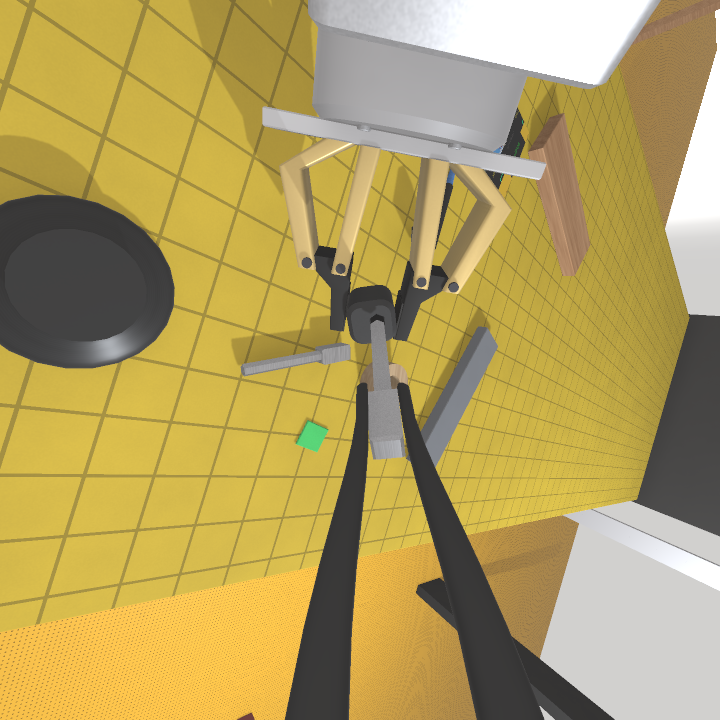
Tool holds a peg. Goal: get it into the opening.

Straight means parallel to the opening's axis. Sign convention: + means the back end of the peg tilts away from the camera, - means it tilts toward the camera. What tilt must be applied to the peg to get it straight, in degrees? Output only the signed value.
-5

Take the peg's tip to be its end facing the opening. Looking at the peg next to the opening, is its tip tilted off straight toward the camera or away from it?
Its tip is tilted off toward the camera.
